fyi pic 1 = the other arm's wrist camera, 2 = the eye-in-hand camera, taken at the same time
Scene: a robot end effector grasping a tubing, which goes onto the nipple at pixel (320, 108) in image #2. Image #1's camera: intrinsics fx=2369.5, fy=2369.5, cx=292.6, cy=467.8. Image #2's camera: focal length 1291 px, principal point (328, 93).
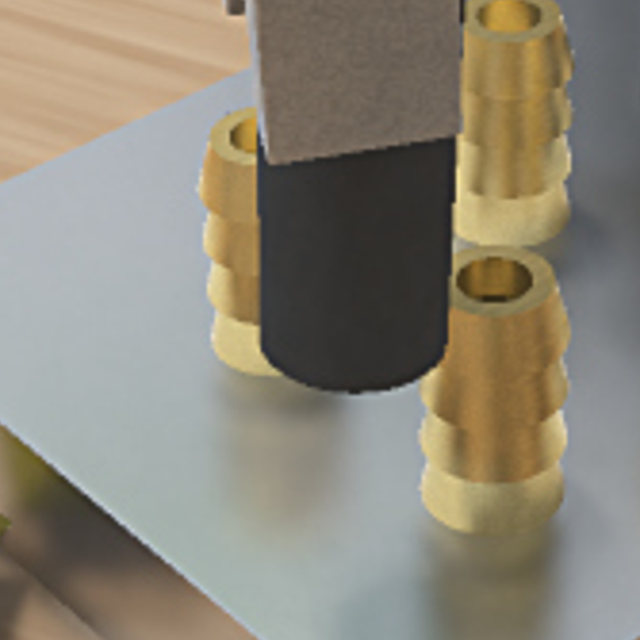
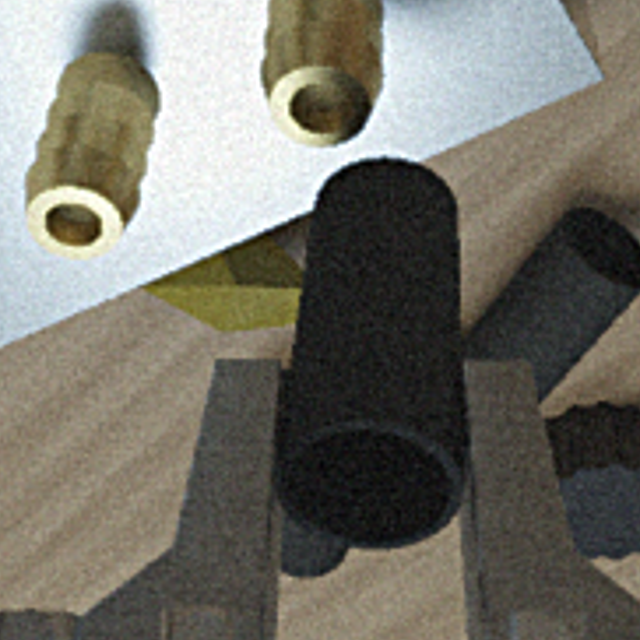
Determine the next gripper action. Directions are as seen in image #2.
Swing the tubing's tail end 3.0° to the right and 3.6° away from the viewer, pivoting on its leading end. Shift the tubing 8.4 mm to the left and 16.5 mm toward the viewer. Then guide it straight on.
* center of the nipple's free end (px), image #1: (494, 279)
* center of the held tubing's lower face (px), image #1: (353, 340)
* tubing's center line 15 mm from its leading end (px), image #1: (356, 214)
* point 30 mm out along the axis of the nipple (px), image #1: (496, 29)
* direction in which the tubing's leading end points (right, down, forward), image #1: [0.00, 0.80, 0.60]
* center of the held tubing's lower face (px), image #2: (385, 214)
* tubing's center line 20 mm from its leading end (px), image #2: (378, 318)
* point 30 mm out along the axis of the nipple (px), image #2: (312, 278)
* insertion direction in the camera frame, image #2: [0.02, -0.59, 0.81]
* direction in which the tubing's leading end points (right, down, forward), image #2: [0.08, -0.54, 0.84]
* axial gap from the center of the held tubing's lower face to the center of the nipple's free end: 0.9 mm
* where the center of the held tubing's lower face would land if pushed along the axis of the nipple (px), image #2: (385, 209)
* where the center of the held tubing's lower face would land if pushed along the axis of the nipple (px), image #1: (353, 348)
